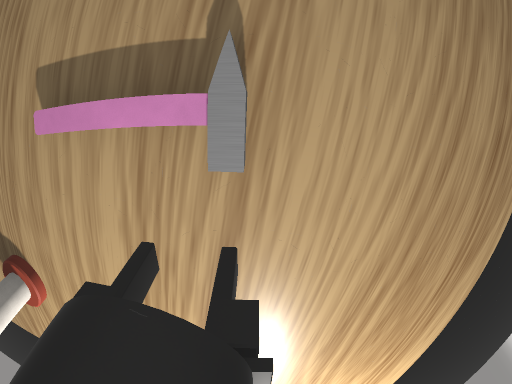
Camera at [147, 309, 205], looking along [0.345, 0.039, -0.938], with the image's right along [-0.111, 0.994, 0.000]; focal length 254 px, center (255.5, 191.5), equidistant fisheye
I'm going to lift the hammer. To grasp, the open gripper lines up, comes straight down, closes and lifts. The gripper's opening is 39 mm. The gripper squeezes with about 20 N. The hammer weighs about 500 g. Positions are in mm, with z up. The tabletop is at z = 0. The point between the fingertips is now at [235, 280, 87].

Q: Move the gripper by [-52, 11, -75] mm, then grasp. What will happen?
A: It's held firmly, and lifts cleanly.
